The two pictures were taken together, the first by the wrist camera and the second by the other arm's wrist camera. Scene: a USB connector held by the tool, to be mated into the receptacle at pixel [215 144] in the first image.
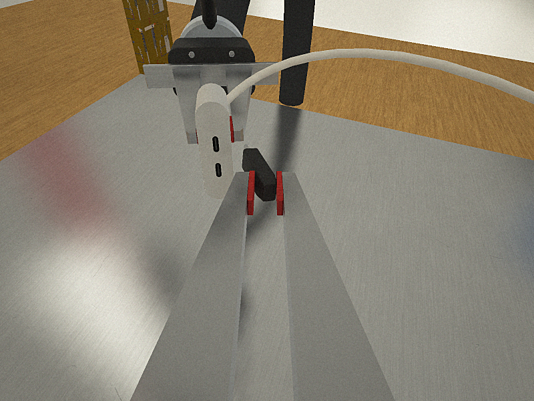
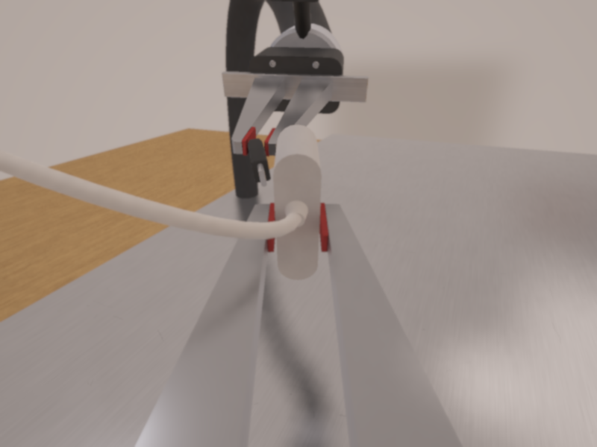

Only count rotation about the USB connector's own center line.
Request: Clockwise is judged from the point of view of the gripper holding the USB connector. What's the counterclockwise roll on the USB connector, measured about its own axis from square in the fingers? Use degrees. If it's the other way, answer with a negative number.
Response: -6.7
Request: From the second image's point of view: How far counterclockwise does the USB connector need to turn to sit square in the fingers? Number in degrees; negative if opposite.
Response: -6.7
